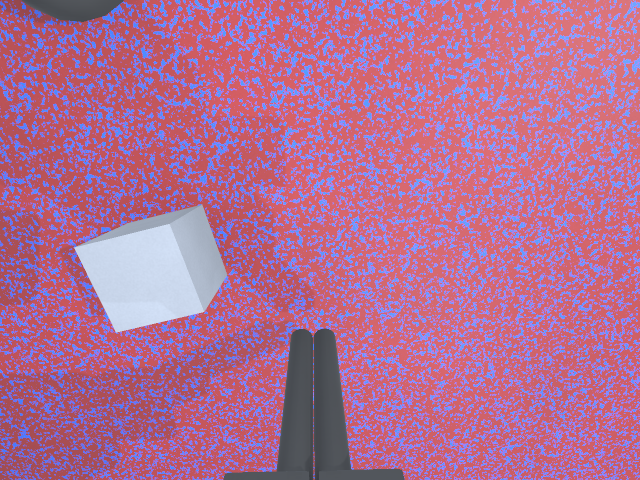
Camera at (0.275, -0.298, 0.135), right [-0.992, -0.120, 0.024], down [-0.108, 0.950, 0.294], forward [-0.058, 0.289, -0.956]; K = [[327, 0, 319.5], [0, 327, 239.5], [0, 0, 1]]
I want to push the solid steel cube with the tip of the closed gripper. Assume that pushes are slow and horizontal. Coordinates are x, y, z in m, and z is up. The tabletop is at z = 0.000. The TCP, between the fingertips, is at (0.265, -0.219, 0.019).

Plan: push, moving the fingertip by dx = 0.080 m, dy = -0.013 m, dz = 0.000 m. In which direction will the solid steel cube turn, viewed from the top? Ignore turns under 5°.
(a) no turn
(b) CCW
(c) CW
c

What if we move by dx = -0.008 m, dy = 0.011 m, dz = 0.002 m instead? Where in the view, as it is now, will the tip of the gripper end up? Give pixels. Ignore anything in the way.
(328, 368)

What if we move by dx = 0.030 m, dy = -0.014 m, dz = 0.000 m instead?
(241, 303)
